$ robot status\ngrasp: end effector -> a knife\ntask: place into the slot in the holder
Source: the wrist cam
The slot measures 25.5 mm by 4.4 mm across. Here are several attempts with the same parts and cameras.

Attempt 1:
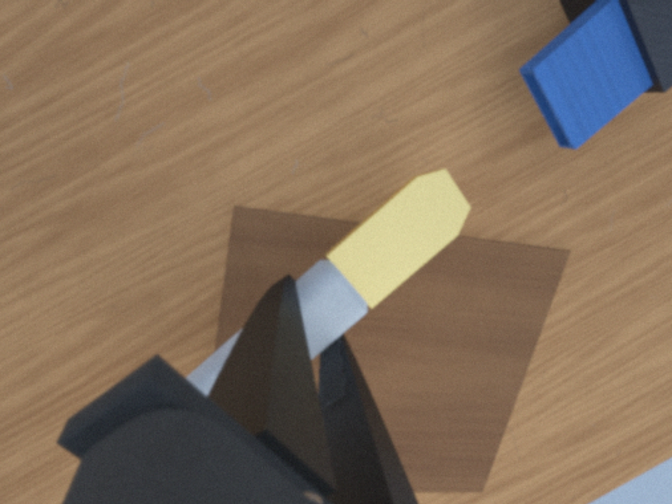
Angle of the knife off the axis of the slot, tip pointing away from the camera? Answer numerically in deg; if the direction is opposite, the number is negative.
0
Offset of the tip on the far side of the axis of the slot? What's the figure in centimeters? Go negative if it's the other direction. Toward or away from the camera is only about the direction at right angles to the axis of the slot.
0.00
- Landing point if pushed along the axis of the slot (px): (547, 111)
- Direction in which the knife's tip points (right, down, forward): [0.75, -0.65, -0.11]
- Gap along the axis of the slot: 3.34 cm

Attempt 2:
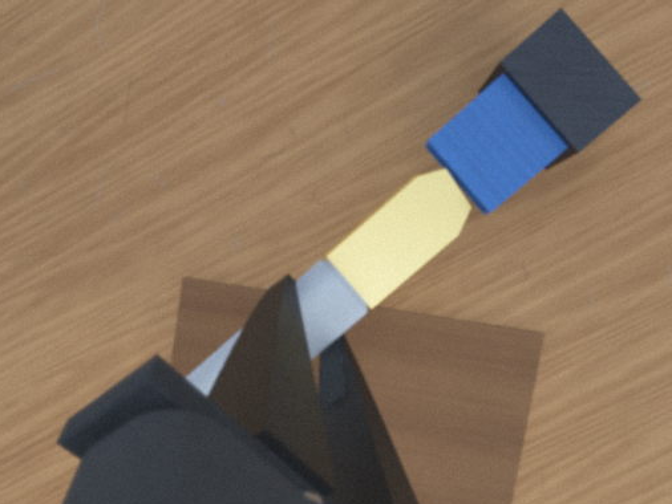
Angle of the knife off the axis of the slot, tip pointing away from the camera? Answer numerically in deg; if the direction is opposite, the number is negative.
0
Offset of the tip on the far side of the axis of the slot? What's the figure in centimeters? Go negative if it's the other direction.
-0.23
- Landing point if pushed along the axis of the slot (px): (463, 183)
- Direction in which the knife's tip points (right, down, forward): [0.75, -0.65, -0.12]
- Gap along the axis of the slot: 0.21 cm

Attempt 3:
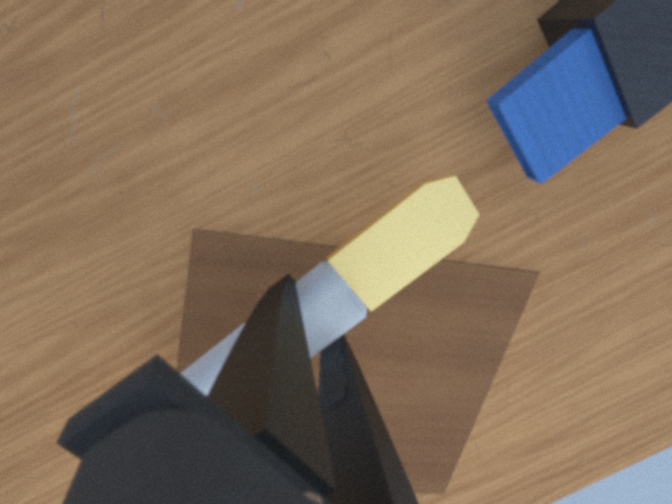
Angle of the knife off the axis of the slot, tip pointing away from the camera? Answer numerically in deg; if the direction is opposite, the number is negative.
-1
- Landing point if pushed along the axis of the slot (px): (520, 152)
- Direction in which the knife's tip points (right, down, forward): [0.77, -0.60, -0.20]
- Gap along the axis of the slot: 1.84 cm

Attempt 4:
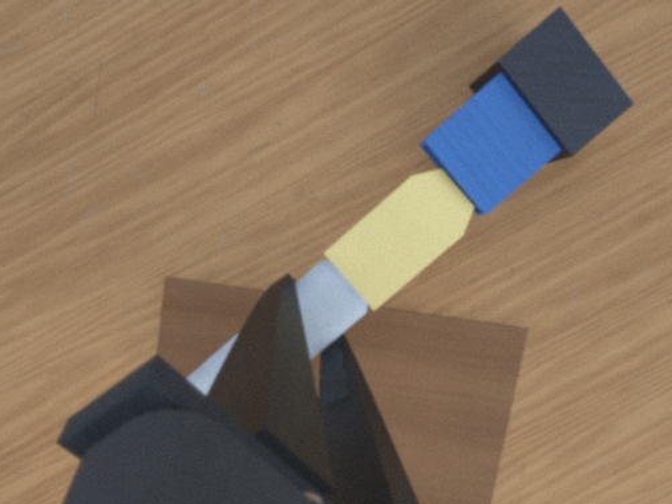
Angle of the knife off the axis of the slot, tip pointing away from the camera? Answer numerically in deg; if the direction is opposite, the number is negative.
-1
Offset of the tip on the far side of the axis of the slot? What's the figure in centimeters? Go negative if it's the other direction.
0.08
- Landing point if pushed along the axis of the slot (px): (457, 187)
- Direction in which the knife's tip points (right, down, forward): [0.75, -0.65, -0.11]
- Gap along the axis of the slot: 0.02 cm

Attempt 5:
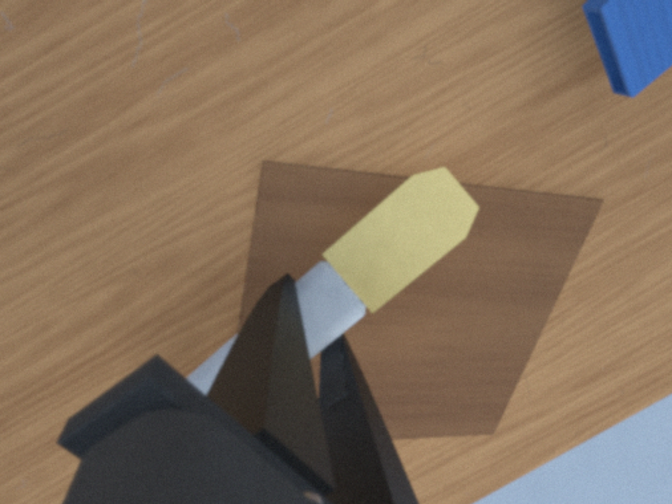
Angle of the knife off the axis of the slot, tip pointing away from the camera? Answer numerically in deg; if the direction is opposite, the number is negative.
-4
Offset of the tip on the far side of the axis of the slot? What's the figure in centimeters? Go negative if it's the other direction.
0.11
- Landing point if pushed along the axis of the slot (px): (610, 60)
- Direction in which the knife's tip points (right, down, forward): [0.74, -0.63, -0.24]
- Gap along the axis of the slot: 4.98 cm

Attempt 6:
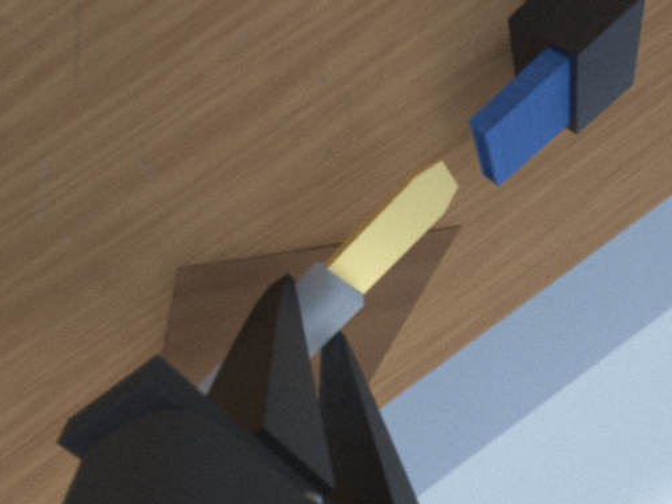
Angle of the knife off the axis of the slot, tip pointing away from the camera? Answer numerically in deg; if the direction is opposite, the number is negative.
-5
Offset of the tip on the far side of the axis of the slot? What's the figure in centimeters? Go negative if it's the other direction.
-0.92
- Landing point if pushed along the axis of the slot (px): (484, 140)
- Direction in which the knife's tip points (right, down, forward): [0.68, -0.70, -0.23]
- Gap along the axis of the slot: 1.29 cm

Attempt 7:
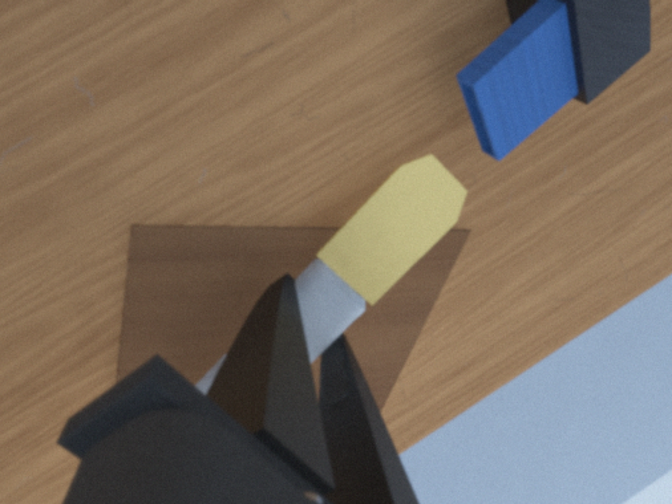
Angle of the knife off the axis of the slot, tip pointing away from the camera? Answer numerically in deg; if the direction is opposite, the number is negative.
-8
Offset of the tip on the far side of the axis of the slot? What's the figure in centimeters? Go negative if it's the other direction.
0.58
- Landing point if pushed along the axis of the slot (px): (484, 141)
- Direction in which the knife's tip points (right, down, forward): [0.67, -0.70, -0.25]
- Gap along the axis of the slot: 1.28 cm
